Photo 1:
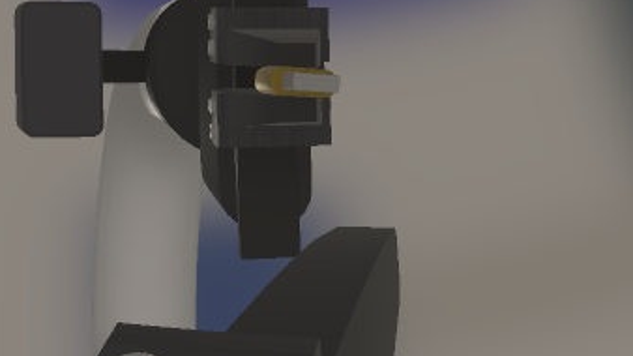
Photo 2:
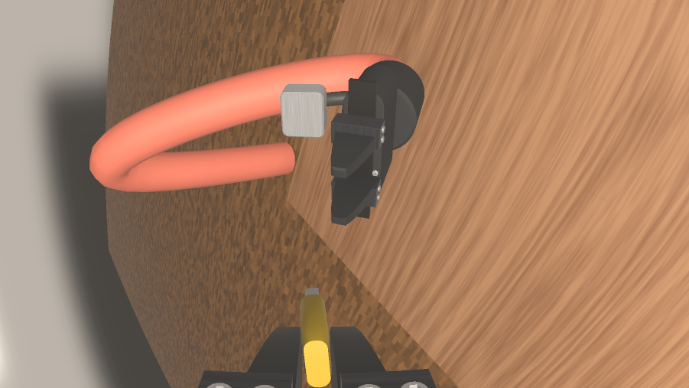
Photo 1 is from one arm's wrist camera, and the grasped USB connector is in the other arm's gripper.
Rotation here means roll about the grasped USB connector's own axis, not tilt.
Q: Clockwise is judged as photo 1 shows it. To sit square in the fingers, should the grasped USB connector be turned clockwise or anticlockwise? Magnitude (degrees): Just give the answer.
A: Anticlockwise, 5°

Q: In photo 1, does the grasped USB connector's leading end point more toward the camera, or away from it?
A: Toward
